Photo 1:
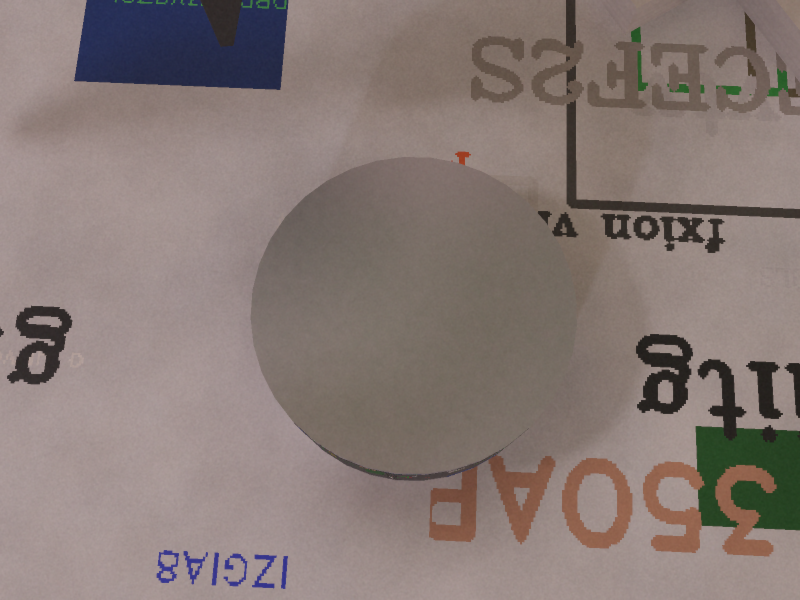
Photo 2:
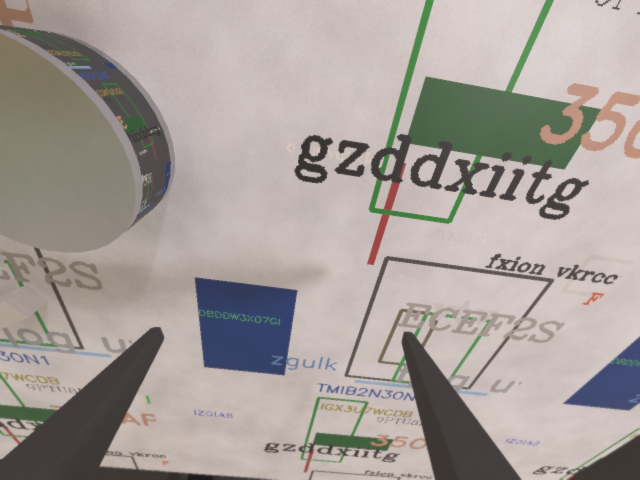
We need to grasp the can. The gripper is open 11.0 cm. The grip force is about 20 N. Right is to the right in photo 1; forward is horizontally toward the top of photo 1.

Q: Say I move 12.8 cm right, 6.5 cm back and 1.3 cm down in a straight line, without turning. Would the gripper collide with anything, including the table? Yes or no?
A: No
